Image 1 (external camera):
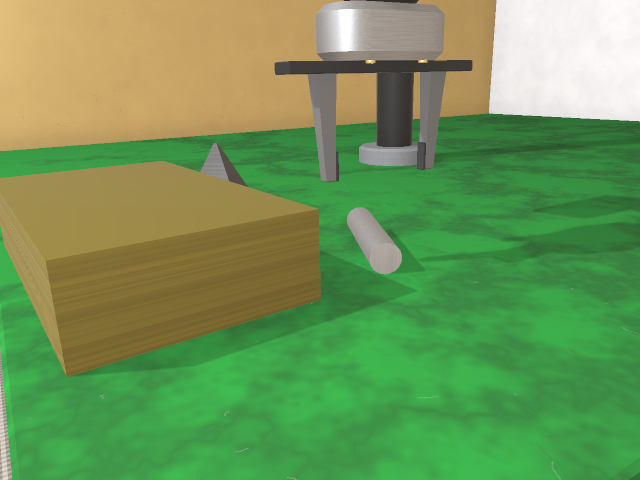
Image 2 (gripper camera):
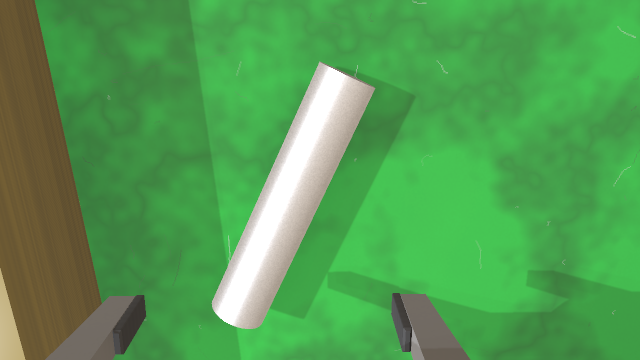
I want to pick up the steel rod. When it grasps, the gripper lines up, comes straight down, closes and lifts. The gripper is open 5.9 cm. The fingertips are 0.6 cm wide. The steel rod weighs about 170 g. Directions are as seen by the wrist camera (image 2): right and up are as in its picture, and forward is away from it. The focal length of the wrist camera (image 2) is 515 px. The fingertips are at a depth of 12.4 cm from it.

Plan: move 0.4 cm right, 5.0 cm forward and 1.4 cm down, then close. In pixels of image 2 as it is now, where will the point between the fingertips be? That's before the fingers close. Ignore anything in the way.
(294, 308)

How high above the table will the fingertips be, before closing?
0.5 cm

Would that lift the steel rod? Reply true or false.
false

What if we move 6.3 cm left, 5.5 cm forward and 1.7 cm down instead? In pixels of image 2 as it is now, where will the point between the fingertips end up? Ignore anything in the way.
(103, 314)

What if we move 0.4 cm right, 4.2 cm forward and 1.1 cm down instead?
(293, 307)

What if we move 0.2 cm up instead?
(269, 296)

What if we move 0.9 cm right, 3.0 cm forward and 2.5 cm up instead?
(310, 195)
